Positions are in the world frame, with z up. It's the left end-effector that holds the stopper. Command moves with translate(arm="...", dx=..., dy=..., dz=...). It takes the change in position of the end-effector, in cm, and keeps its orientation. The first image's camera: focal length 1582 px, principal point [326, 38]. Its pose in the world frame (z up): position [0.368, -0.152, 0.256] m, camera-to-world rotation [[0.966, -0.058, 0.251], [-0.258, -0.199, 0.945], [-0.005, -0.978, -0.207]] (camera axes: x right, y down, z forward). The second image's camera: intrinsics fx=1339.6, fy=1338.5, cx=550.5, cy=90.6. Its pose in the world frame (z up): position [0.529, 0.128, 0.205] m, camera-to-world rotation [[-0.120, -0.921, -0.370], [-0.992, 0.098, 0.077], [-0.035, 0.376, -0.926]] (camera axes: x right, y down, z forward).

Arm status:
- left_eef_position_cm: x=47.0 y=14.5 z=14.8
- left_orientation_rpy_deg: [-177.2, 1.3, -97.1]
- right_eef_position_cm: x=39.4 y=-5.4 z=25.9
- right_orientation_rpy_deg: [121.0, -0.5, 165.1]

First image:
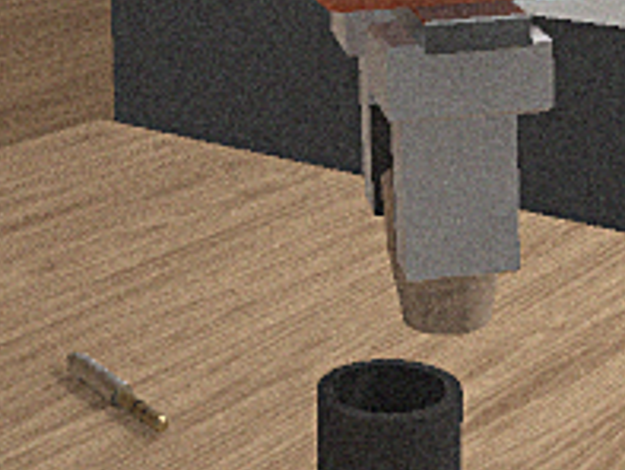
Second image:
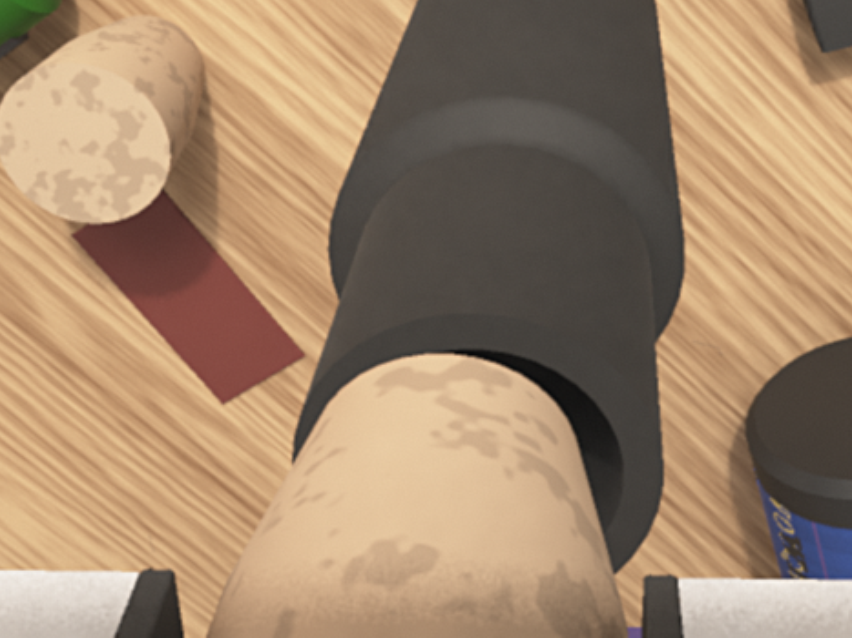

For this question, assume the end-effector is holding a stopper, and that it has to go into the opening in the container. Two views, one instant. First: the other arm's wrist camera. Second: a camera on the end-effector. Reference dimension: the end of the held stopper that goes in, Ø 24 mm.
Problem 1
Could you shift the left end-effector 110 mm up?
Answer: translate(arm="left", dx=0.0, dy=0.0, dz=11.0)
